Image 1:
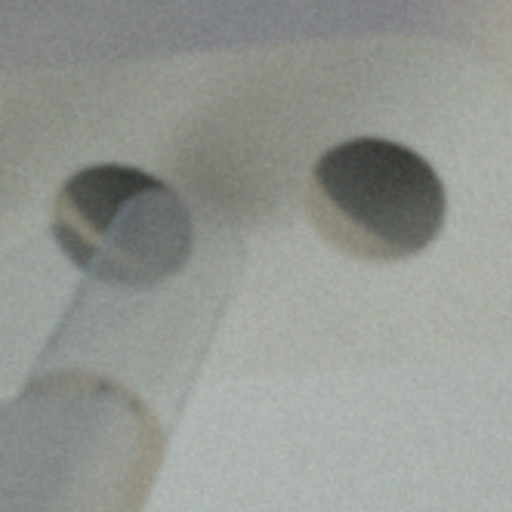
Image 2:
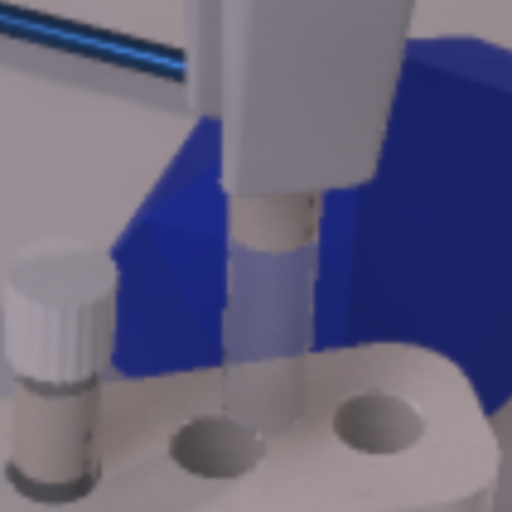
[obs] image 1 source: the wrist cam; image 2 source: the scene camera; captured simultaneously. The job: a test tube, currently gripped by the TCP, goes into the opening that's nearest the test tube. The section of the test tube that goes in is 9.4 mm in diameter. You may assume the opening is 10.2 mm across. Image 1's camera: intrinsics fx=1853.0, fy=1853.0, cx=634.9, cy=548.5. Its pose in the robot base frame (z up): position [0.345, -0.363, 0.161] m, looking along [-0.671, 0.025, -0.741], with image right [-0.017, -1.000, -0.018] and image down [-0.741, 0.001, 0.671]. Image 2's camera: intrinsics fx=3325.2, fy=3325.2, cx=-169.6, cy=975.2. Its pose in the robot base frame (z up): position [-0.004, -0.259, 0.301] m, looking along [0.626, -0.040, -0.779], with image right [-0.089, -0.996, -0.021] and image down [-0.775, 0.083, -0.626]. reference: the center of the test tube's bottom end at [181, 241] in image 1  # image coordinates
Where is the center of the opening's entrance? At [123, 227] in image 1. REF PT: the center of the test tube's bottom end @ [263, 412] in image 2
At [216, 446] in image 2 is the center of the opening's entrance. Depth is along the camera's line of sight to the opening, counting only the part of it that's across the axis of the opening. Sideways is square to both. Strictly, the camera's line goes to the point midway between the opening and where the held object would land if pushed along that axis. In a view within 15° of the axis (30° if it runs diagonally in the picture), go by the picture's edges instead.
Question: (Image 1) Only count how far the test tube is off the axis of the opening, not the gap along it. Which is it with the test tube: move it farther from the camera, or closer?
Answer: Move it farther from the camera, 3.3 mm.
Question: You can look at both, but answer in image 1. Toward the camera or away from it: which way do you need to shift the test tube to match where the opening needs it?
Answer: Away
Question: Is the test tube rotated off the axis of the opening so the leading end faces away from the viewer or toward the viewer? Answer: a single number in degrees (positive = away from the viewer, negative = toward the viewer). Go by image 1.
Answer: 4
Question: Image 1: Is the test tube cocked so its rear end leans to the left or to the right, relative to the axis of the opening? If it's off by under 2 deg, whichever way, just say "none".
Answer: Left
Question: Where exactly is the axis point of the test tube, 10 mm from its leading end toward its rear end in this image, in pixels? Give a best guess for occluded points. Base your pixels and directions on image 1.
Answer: [146, 313]
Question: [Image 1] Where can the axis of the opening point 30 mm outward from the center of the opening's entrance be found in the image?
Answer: [13, 494]
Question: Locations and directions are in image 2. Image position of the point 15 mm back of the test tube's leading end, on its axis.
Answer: [269, 301]
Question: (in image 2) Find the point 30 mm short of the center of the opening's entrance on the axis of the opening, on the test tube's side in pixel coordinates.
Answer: [236, 232]
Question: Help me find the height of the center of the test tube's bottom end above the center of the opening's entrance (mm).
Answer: 3.5
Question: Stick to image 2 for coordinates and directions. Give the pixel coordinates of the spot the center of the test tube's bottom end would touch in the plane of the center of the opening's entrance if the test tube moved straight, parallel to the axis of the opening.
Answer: [260, 436]
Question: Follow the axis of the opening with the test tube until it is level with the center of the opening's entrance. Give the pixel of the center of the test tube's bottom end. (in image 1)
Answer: [191, 215]
